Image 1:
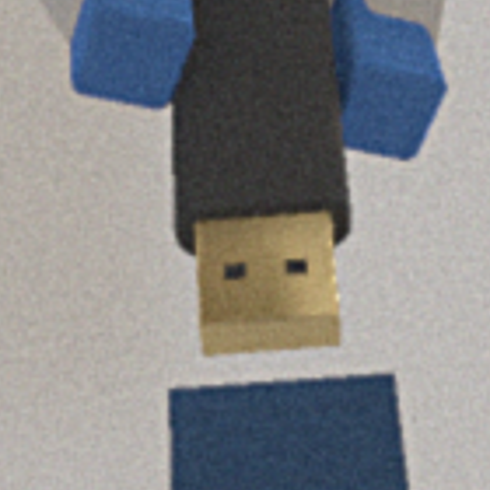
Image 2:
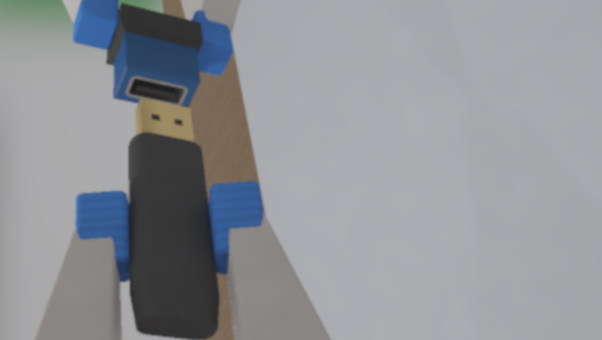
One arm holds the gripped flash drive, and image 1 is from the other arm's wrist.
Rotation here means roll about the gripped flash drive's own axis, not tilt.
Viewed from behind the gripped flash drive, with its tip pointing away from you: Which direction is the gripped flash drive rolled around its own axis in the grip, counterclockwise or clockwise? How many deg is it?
Clockwise, 21.9°
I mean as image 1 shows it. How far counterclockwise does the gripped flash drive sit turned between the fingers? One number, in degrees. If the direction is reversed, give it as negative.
21.9
